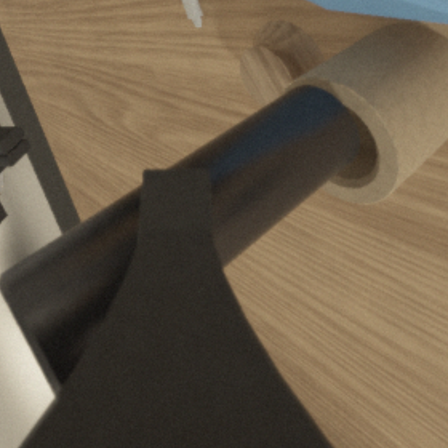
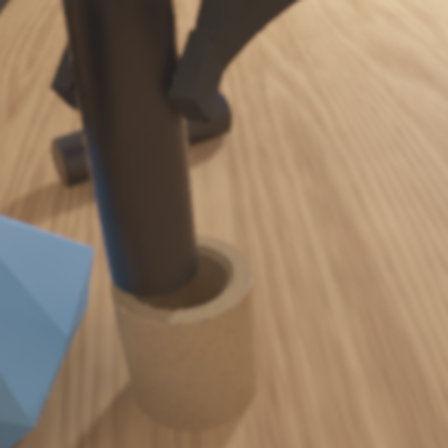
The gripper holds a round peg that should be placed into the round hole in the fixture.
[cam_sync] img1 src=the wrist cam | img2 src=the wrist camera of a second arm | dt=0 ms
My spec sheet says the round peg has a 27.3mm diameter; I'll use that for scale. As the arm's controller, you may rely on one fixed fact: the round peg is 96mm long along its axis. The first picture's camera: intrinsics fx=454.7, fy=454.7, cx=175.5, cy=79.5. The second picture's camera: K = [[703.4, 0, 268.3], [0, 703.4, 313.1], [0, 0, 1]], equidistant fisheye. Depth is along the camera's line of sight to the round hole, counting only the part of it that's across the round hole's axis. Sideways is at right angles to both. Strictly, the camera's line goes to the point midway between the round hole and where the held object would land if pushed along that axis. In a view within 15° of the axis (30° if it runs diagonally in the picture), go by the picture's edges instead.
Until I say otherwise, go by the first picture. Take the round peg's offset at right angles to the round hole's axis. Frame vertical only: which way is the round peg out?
Toward the top
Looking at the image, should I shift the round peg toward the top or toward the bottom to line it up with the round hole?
Shift it toward the bottom of the image.
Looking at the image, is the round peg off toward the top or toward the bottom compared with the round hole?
It's off toward the top of the image.
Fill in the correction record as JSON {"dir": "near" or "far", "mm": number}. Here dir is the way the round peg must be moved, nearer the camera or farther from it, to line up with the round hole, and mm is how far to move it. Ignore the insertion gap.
{"dir": "far", "mm": 5.0}
